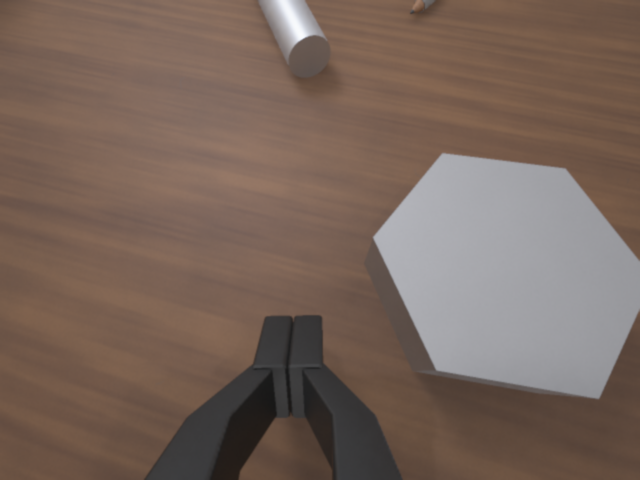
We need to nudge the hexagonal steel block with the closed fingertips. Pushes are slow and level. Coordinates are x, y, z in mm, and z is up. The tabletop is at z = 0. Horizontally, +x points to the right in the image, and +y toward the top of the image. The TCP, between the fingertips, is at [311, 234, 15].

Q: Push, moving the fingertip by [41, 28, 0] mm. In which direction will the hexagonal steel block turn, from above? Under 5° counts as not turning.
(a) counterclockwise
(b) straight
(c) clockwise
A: c
